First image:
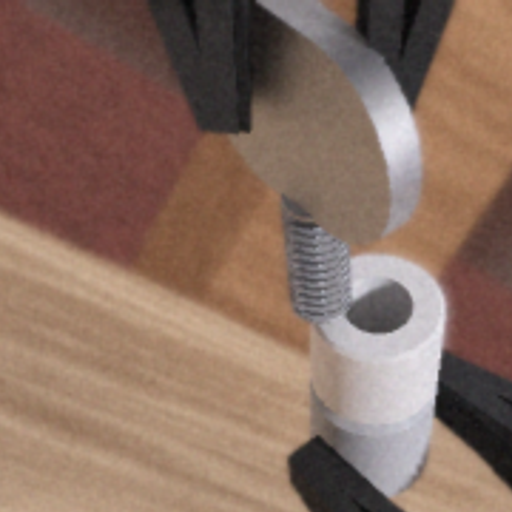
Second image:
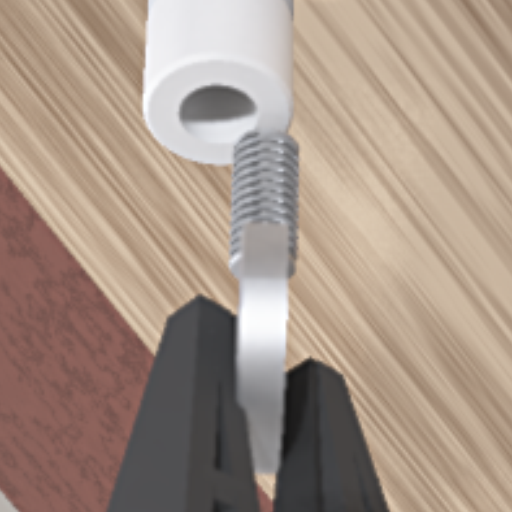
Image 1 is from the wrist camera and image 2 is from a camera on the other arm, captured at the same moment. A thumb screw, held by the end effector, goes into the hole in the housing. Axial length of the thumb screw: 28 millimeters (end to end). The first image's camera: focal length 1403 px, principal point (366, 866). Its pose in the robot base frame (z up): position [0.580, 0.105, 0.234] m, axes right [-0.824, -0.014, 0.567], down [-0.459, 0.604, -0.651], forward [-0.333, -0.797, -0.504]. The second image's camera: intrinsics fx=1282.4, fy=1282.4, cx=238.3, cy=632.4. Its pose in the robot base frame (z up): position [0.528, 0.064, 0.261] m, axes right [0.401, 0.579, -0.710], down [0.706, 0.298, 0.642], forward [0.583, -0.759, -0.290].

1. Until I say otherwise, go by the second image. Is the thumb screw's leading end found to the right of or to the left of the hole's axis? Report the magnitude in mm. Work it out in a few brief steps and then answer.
Tip at (266, 147), hole at (218, 115)
Gap along the axis ≈ 0.4 mm
Pushed straight in, it lands at (266, 143)
Its miss has a component of 48.4 px to the right
Scale that way ≈ 11.58 px/mm
Offset = 48.4 / 11.58 = 4.2 mm
Final answer: right, 4.2 mm
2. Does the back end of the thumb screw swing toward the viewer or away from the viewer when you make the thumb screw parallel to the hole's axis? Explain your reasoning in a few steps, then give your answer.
If it were straight, the thumb screw would be seen about 48° from end-on
It's seen about 54° from end-on
Its back end leans 54 - 48 = 6° away from the viewer, so its tip points toward the viewer
Final answer: toward
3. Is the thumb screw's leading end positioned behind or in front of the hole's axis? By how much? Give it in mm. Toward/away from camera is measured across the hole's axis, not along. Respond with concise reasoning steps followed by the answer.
The second image: tip at (266, 147), hole at (218, 115)
The first image: tip at (321, 302), hole at (377, 305)
Let g be the gap along the axis, d the offset away from the second image's camera, and s the offset to the right in the second image
s ≈ 4.2 mm
In the second image it looks 2.5 mm out along the axis: 0.73 g + 0.68 d - 0.02 s = 2.5
In the first image it looks -5.3 mm across the axis (right is positive): -0.7 d - 0.72 s = -5.3
Solving: g = 0.5 mm, d = 3.3 mm
Final answer: behind, 3.3 mm
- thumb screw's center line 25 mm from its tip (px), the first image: (302, 50)
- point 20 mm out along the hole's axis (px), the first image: (387, 128)
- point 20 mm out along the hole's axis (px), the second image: (213, 313)
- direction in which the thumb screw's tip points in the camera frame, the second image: [0.03, -0.97, 0.26]
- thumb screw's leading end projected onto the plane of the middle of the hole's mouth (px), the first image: (321, 306)
